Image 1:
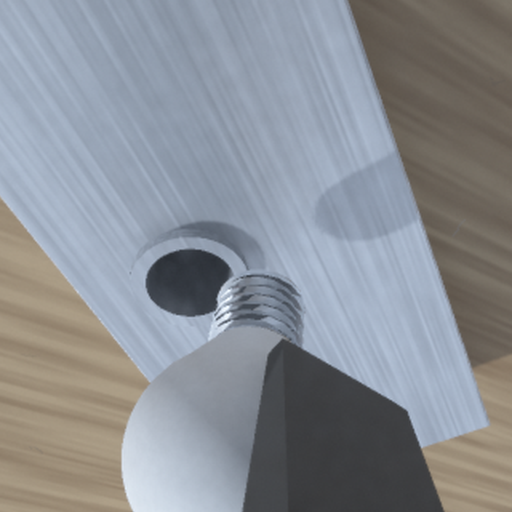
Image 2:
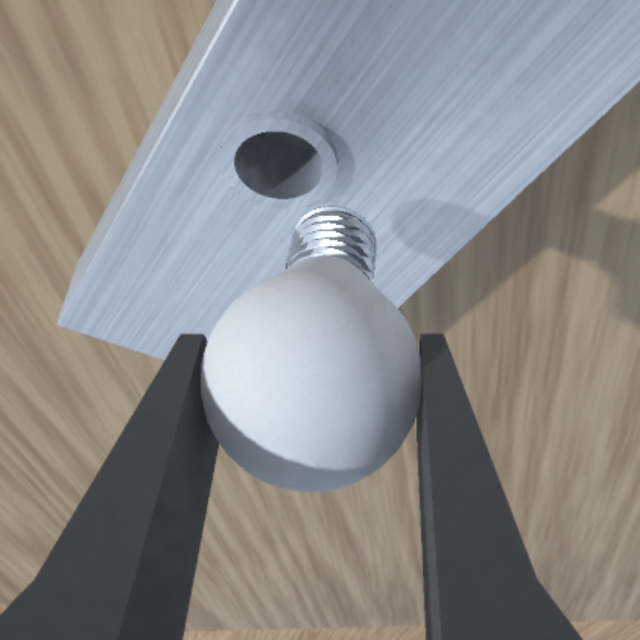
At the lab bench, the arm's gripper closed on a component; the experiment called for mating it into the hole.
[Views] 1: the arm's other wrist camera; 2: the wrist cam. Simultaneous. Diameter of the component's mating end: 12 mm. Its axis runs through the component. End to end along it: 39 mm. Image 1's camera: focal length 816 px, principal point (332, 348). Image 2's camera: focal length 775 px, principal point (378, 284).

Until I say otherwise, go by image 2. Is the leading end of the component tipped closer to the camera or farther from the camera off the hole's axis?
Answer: Farther
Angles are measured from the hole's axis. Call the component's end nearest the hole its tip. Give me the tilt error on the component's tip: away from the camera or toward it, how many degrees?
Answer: Away from the camera, 9.3°
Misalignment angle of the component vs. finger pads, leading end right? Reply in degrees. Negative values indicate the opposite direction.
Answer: 2.9
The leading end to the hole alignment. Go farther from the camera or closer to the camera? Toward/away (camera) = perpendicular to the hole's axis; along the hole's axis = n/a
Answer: Closer
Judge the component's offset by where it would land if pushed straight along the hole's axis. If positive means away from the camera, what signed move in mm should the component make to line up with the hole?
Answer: -5 mm
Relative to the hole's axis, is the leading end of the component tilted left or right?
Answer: Right
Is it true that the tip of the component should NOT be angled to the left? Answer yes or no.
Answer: no
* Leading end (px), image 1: (261, 302)
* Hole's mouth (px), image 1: (190, 284)
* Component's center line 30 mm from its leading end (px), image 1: (236, 480)
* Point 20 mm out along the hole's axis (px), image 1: (194, 388)
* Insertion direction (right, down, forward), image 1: [-0.14, -0.70, 0.70]
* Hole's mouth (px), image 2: (278, 166)
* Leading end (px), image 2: (335, 238)
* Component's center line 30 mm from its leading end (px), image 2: (309, 400)
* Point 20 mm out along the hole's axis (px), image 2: (265, 272)
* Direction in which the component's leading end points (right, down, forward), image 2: [0.05, -0.64, 0.77]
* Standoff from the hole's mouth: 8 mm
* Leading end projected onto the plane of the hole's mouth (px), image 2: (337, 196)
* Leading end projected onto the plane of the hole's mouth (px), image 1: (256, 262)
